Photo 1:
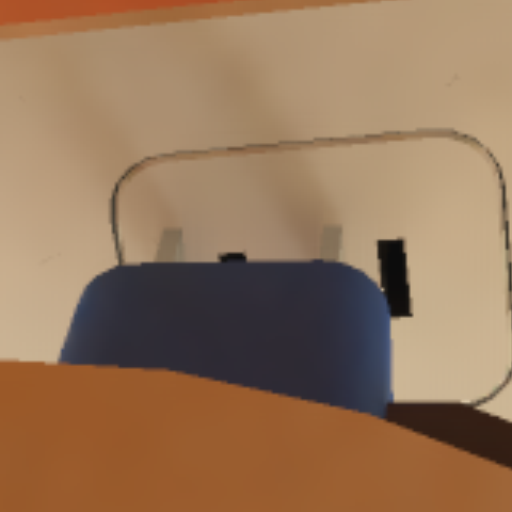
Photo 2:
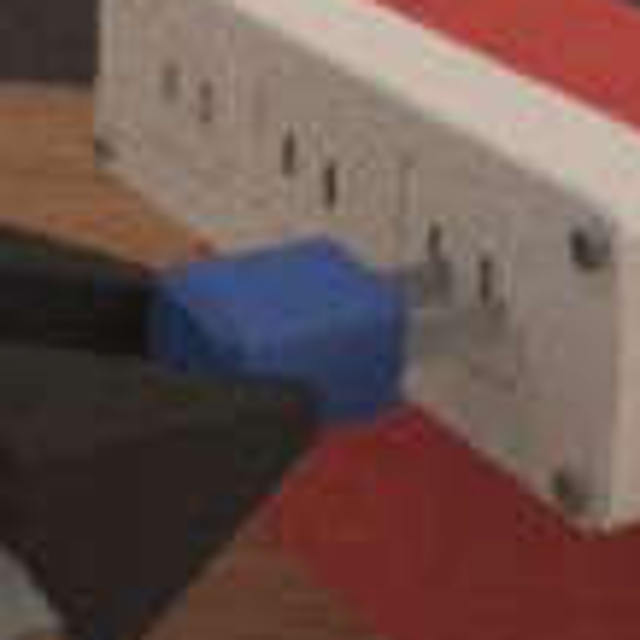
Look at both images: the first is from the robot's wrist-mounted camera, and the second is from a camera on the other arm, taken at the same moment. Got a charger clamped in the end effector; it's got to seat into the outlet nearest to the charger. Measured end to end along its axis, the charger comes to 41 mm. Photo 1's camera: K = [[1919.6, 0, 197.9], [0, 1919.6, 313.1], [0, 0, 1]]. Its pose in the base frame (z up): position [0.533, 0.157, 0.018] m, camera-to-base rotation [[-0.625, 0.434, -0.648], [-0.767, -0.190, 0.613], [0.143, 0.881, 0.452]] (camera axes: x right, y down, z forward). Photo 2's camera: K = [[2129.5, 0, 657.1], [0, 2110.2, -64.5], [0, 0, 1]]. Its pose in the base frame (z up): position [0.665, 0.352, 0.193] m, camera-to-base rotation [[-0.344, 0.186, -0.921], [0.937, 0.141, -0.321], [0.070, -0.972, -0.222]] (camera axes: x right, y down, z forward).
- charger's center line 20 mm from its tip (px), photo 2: [337, 326]
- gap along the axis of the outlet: 0.2 mm
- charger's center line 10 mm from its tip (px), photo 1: [244, 319]
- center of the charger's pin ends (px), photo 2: [475, 297]
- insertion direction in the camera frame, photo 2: [0.80, -0.08, 0.60]
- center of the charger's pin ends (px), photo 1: [255, 261]
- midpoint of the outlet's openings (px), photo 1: [315, 285]
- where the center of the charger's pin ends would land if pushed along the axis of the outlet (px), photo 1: [255, 260]
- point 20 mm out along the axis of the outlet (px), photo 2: [322, 293]

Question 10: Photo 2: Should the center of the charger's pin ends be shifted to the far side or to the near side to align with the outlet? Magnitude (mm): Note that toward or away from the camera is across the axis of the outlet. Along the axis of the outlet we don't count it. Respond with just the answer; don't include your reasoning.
far side, 2.9 mm
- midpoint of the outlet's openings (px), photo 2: [459, 266]
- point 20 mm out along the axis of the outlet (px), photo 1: [300, 413]
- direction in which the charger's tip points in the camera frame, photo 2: [0.80, -0.08, 0.60]

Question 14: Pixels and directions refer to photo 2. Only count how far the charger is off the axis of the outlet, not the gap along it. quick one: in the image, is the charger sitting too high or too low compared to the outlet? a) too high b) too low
b

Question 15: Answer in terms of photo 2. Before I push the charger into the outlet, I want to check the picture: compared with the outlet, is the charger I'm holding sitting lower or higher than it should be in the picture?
lower
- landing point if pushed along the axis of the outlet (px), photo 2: [476, 297]

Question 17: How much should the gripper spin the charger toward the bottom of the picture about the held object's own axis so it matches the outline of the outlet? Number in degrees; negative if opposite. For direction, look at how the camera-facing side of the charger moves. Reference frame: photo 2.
-4

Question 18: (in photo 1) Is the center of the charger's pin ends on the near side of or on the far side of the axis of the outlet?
near side

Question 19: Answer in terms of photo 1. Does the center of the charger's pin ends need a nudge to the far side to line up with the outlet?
yes
